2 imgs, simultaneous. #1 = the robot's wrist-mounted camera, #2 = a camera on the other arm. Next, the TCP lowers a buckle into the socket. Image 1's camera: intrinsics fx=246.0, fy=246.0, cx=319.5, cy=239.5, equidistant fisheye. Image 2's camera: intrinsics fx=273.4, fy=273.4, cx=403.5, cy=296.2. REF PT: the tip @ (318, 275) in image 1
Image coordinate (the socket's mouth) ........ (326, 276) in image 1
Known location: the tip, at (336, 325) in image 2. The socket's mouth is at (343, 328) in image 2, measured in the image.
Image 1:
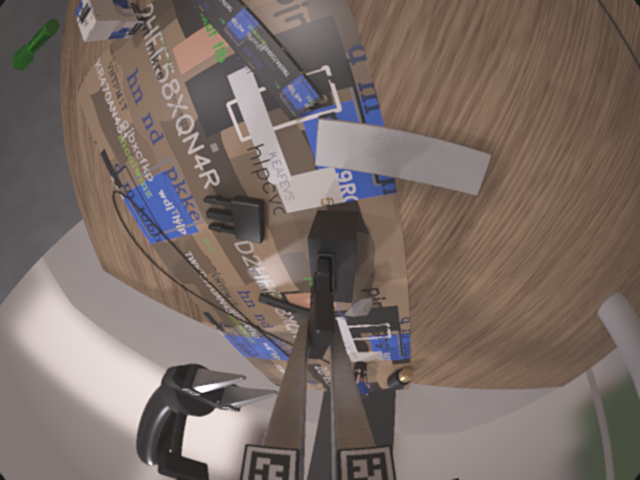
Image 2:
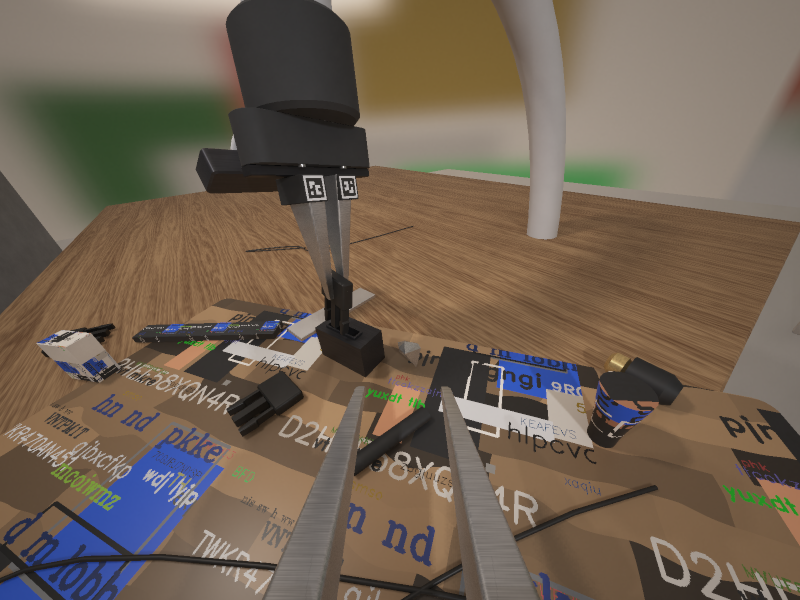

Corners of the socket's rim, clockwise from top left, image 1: (318, 255), (332, 256), (332, 293), (321, 292)
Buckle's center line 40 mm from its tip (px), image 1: (319, 334)
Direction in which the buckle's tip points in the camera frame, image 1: [0.00, -0.67, 0.74]
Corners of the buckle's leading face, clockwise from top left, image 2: (324, 319), (331, 317), (348, 332), (341, 335)
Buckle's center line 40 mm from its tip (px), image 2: (336, 284)
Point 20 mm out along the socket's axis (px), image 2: (339, 309)
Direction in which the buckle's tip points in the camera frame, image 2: [-0.11, 0.88, 0.46]
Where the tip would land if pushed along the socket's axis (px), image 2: (337, 329)
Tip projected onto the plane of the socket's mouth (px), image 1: (319, 271)

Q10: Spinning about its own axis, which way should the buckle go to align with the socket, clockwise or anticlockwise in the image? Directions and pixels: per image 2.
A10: It should go anticlockwise.

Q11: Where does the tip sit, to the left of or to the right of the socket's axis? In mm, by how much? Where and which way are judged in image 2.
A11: Left, 5.5 mm

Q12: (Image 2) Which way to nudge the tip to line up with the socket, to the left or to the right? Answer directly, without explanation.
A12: Right

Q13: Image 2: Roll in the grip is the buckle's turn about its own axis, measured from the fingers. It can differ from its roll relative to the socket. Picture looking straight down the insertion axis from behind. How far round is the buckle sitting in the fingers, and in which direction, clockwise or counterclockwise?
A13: 9° clockwise

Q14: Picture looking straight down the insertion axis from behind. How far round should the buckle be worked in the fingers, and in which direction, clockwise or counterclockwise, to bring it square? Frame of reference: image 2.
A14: 9° counterclockwise

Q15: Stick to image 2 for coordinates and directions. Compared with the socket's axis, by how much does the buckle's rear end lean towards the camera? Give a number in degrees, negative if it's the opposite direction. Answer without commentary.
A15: -1

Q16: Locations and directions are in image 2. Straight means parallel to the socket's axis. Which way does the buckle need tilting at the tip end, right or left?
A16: Right

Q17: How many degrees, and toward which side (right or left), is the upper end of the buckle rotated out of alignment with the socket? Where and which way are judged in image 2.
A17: 11° to the right
